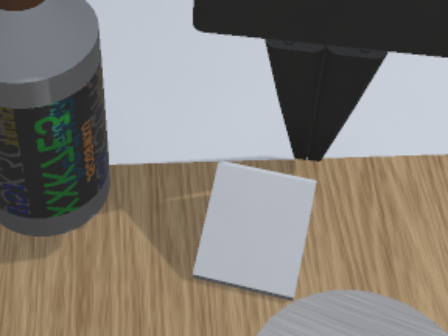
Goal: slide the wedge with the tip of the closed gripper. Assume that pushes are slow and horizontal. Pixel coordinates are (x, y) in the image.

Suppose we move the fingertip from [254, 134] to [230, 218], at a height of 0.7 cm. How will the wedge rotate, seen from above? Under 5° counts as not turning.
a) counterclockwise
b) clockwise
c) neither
a
